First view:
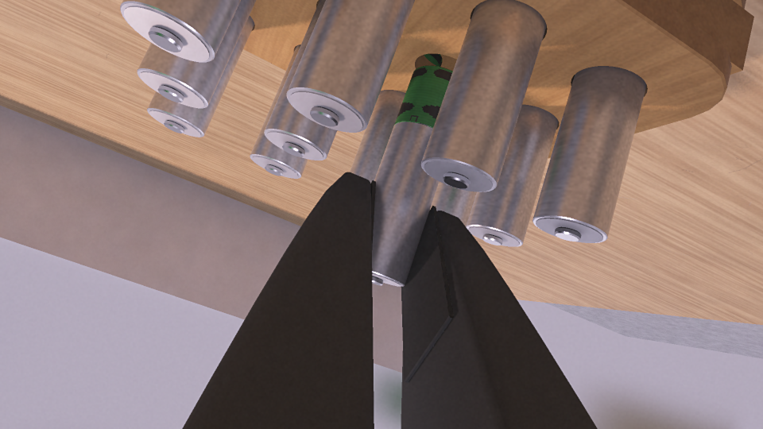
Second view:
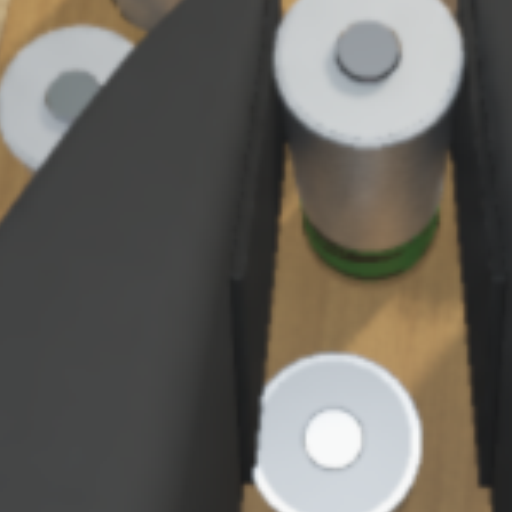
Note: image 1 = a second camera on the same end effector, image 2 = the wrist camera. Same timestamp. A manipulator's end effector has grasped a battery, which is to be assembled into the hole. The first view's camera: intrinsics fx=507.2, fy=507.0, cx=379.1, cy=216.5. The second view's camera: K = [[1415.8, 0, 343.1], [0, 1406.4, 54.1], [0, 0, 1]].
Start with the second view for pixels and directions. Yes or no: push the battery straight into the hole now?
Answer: Yes. It's lined up and straight, so slide it straight in.
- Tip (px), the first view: (441, 81)
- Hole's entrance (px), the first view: (444, 72)
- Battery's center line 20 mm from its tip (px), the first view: (415, 155)
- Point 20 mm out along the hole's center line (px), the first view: (418, 145)
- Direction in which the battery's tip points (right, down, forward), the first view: [0.33, -0.92, 0.20]
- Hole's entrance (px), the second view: (370, 220)
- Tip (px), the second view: (370, 216)
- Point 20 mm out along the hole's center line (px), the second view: (371, 171)
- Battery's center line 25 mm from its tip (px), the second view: (369, 150)
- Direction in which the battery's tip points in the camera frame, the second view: [0.02, 0.35, 0.94]
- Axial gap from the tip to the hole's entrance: 2.7 mm
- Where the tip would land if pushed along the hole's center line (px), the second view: (370, 222)
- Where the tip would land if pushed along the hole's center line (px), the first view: (444, 72)
